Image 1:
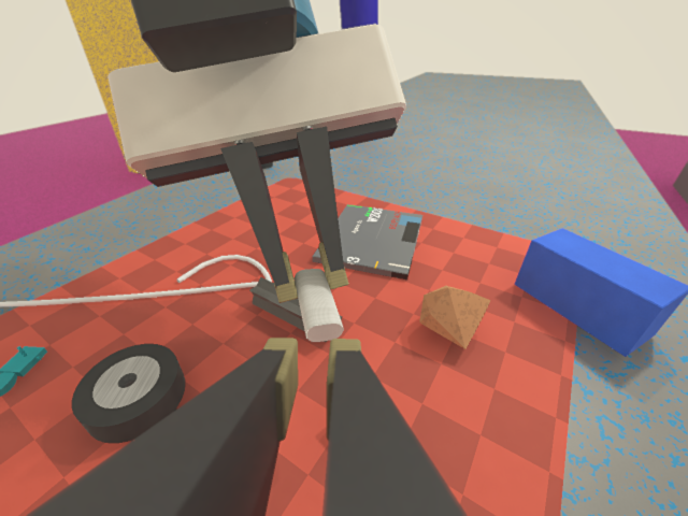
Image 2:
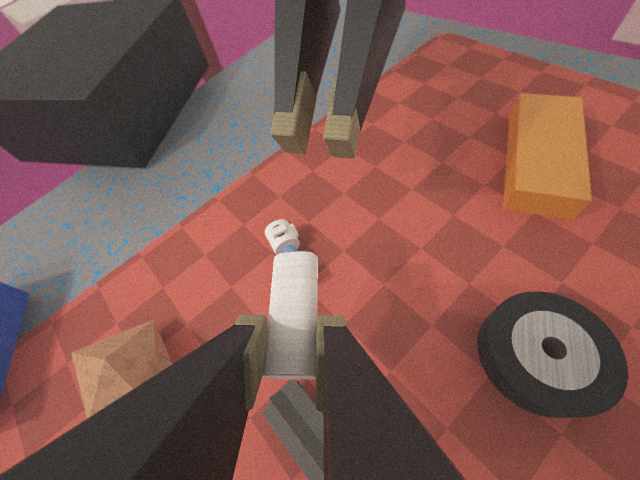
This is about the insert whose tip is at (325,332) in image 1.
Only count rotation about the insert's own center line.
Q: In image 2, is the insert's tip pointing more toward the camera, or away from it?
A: away
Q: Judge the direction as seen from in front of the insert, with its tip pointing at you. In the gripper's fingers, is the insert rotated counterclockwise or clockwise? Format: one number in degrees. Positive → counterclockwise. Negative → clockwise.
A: -12
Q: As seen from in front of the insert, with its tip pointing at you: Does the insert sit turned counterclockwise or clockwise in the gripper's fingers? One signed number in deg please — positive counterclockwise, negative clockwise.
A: -12
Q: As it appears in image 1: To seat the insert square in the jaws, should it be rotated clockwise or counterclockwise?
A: counterclockwise
